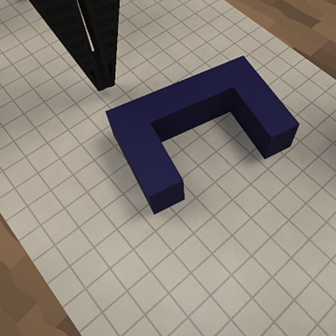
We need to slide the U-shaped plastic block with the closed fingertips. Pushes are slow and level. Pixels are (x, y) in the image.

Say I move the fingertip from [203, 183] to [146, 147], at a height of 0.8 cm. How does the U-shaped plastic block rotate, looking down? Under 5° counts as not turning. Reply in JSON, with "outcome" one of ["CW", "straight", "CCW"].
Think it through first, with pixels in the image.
In the image, it goes mostly left.
The center of mass is at [196, 122].
The push's line passes below the center of mass.
Pushing left, below the center of mass, turns it clockwise.
Answer: {"outcome": "CW"}
